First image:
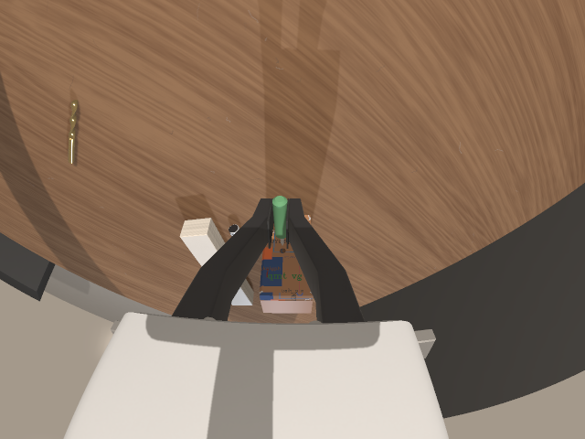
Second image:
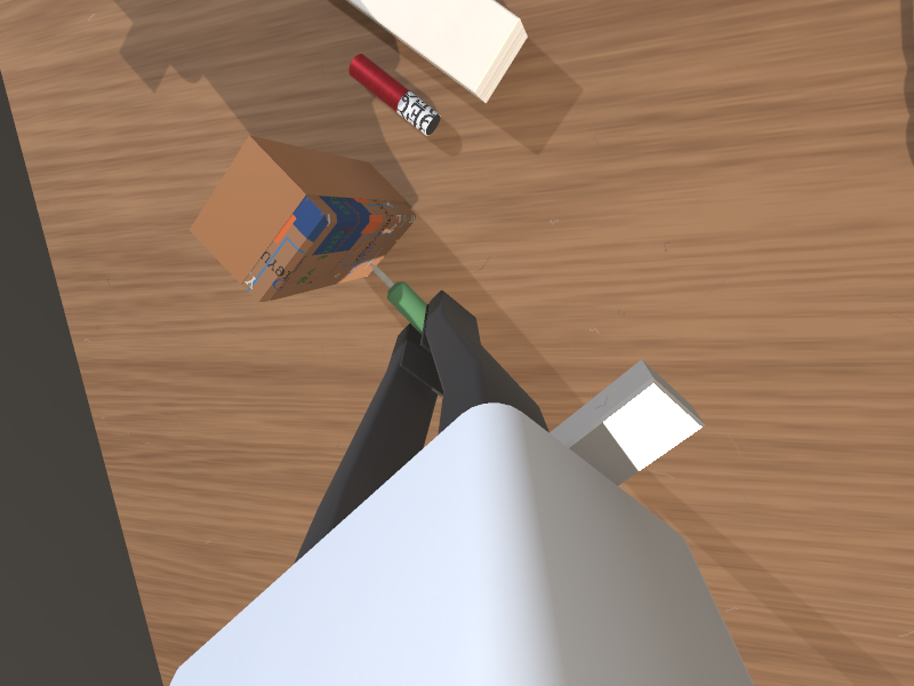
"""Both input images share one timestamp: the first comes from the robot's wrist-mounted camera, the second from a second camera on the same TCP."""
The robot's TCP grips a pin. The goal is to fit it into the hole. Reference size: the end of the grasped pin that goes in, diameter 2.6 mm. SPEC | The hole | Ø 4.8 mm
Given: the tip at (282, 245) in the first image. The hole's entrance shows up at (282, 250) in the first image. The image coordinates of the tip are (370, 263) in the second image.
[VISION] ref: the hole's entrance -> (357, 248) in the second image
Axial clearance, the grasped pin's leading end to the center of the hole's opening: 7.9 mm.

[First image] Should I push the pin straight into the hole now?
Yes. It's lined up and straight, so guide it straight in.
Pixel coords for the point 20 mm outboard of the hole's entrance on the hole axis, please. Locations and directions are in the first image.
(281, 235)
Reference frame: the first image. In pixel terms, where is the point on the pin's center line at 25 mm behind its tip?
(281, 224)
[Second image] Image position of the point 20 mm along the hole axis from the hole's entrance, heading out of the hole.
(392, 285)
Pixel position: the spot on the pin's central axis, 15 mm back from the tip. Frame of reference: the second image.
(396, 290)
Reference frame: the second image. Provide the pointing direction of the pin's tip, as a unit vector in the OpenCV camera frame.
[-0.69, -0.72, 0.02]
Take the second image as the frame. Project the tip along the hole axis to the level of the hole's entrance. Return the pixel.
(356, 249)
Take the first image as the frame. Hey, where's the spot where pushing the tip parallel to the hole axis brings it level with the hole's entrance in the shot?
(282, 251)
